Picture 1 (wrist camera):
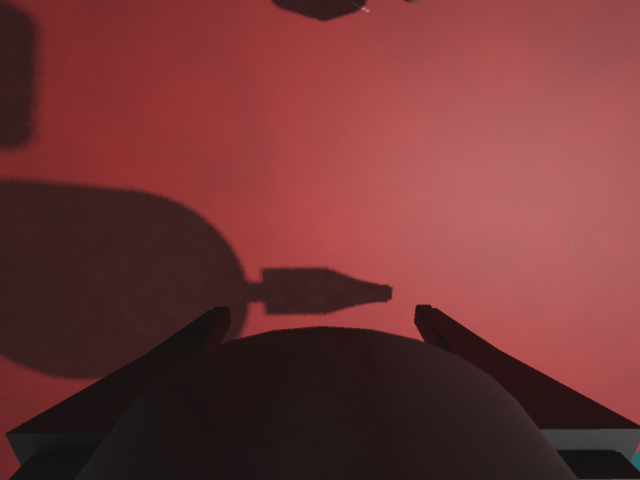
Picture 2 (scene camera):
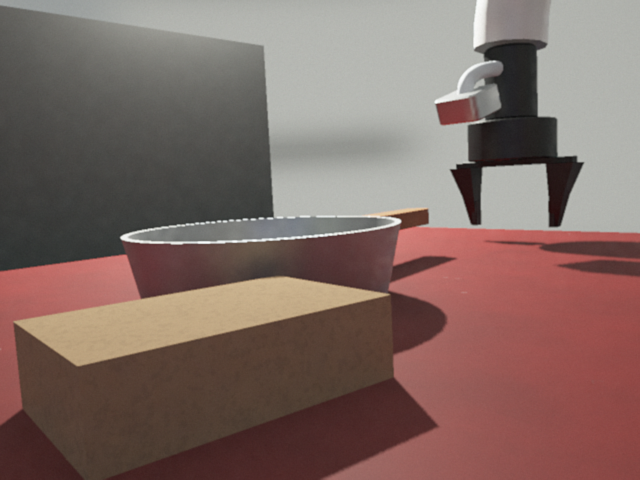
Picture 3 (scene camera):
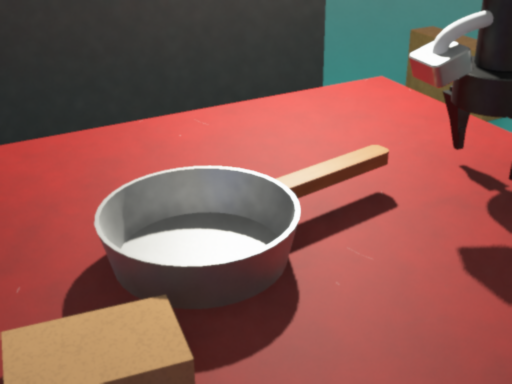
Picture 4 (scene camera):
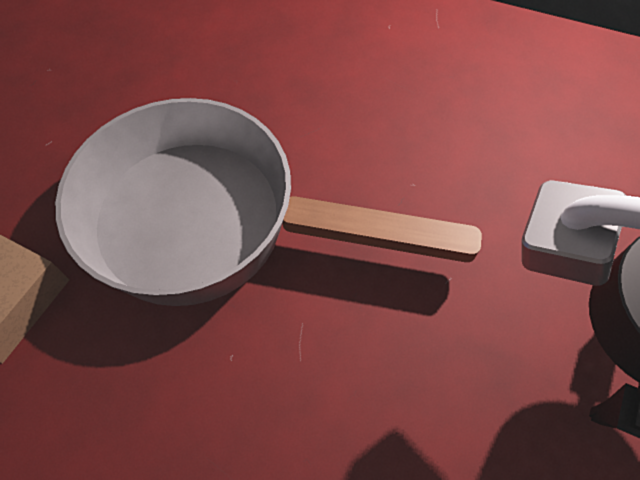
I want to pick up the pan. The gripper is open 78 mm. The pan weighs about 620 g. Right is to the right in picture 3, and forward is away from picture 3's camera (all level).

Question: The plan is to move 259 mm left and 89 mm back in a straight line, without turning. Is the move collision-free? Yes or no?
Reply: No
